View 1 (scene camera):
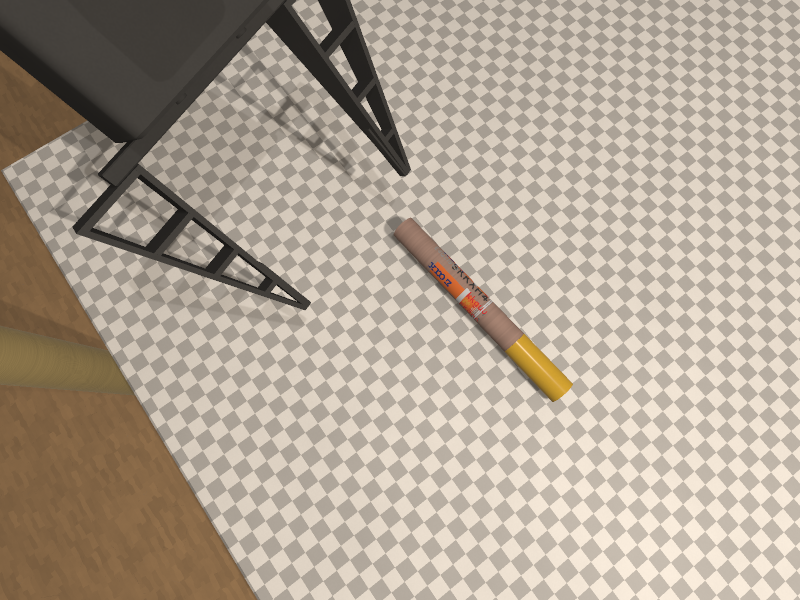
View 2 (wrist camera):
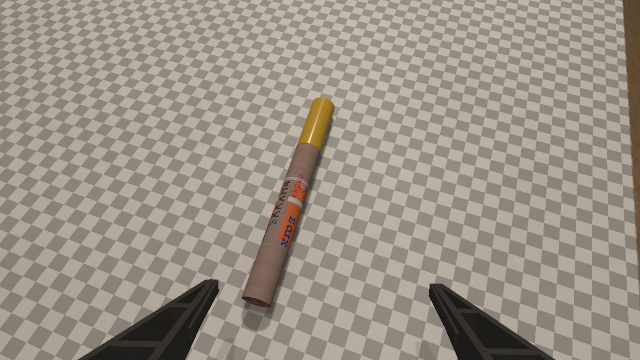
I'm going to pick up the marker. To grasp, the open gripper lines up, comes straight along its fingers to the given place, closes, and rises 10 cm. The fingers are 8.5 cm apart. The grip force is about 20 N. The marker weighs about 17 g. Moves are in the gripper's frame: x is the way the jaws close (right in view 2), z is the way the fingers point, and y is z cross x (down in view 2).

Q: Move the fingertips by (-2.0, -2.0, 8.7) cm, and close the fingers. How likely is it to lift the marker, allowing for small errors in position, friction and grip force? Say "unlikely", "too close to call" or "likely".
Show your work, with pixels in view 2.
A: Open fingertips: (222, 185) and (362, 187)
Their height above the table: 0.9 cm
Way in: clear.
The fingers overlap it by 1.3 cm from their tips.
Width at the pads: 1.6 cm
Once gripped, the pads press on it about 20° from head-on.
Weight: about 17 g
Center of mass: (295, 188)
The pads can hold that.
Answer: likely
